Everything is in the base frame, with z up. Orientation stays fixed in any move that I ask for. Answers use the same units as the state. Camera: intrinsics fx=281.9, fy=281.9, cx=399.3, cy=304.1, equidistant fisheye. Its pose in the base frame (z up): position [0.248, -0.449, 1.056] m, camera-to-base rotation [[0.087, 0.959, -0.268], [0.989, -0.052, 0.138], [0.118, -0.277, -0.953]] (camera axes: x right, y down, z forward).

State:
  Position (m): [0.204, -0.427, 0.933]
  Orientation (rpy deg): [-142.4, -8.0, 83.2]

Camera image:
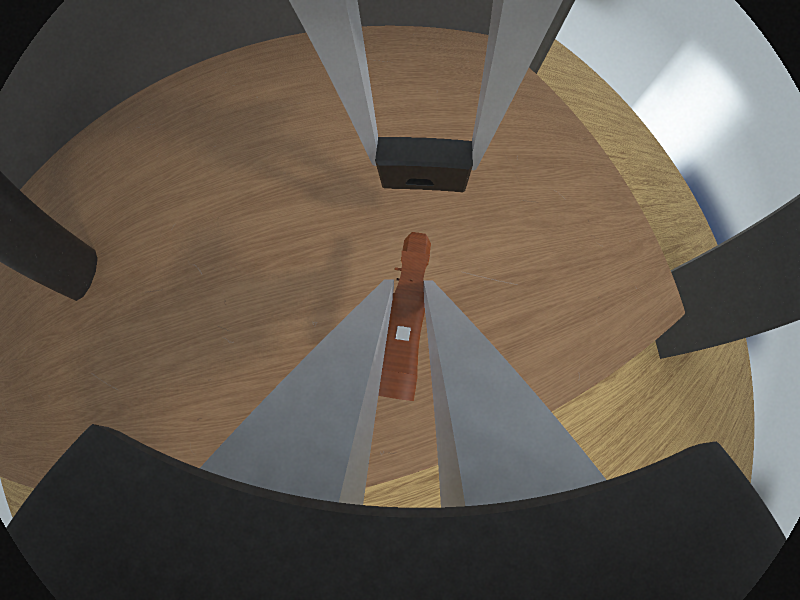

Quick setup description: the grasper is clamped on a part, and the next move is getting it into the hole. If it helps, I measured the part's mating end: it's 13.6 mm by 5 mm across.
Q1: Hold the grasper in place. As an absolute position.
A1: [0.204, -0.427, 0.933]
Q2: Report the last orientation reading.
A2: [-142.4, -8.0, 83.2]
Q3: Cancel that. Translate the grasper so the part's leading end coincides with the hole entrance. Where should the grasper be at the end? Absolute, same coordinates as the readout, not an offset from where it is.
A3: [0.175, -0.424, 0.940]
